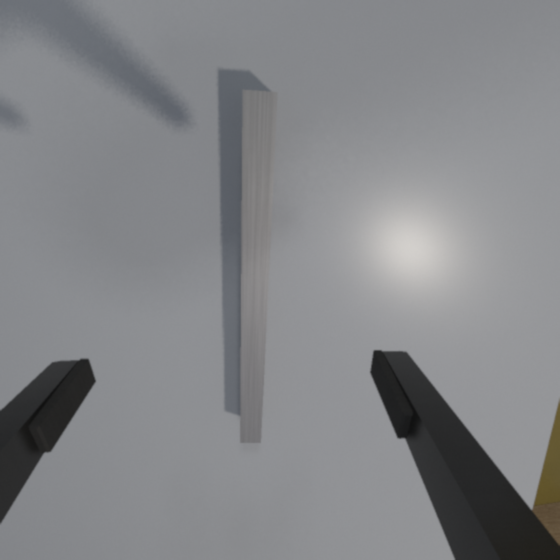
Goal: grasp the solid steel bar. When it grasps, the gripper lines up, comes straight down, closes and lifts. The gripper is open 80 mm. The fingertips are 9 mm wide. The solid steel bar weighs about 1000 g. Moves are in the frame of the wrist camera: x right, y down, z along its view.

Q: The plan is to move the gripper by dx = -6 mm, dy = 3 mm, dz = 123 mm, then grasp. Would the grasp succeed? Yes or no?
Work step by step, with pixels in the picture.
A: Open fingertips: (190, 322) and (311, 319)
Their height above the table: 39 mm
Way in: clear.
Between the pads: nothing. They close 11 mm short of it.
Answer: No
